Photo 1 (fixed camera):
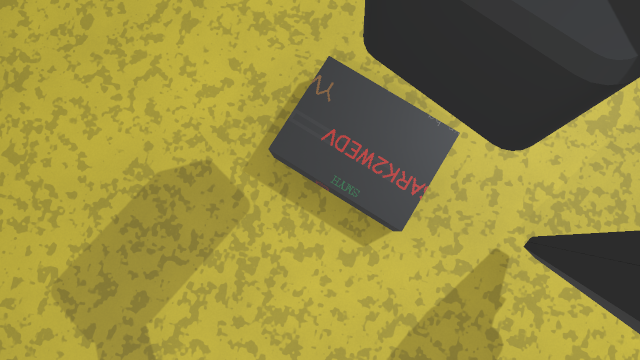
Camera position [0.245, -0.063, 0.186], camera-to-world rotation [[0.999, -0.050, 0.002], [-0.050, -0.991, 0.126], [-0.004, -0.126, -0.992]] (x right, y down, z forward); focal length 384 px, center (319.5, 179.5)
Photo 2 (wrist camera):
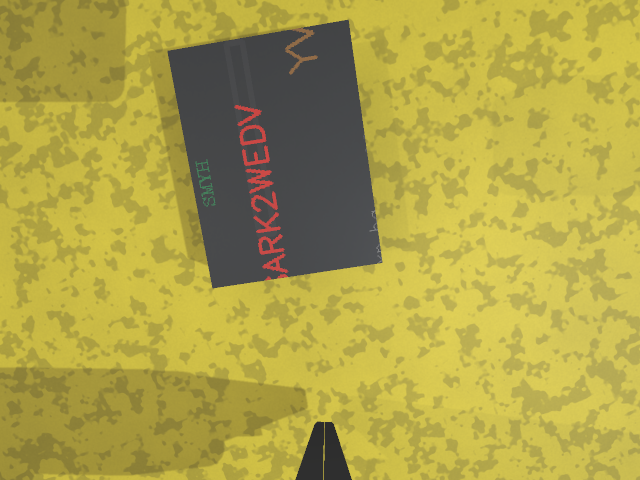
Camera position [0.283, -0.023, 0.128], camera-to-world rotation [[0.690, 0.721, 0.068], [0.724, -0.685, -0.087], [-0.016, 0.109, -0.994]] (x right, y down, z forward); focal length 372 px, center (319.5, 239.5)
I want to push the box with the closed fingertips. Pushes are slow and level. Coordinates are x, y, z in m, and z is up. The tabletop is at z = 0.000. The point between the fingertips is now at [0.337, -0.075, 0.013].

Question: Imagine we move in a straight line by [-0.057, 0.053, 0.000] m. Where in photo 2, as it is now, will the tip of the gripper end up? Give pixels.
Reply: [321, 189]

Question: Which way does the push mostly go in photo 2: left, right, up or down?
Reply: up

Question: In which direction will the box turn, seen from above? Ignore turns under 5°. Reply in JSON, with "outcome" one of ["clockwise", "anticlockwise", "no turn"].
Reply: {"outcome": "anticlockwise"}

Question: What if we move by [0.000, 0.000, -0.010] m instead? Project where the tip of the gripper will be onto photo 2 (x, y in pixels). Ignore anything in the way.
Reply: [324, 411]

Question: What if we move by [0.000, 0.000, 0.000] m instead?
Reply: [323, 427]

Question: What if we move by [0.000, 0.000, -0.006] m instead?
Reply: [324, 417]
